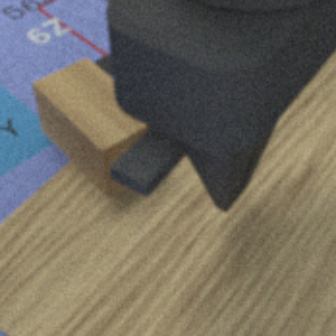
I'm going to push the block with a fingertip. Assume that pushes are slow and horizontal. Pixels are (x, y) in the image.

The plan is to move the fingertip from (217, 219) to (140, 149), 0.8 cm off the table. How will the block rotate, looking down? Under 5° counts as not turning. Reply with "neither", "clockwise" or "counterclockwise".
counterclockwise
